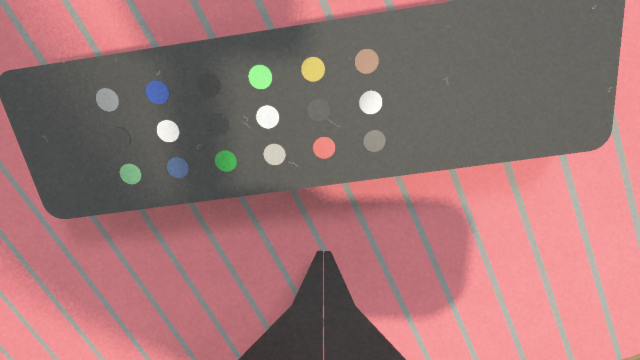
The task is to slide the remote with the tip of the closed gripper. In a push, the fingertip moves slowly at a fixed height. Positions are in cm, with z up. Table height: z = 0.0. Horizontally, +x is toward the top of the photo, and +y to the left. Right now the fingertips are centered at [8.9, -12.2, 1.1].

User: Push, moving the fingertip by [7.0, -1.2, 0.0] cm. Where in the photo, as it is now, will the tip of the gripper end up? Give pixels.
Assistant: [363, 59]

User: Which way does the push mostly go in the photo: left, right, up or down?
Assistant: up

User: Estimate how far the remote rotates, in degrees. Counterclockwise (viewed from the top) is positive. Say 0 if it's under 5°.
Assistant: 23

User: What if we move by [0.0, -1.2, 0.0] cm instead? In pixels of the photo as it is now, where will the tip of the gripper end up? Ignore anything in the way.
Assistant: [354, 254]

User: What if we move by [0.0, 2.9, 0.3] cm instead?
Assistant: [246, 257]

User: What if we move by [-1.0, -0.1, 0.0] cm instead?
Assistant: [326, 278]
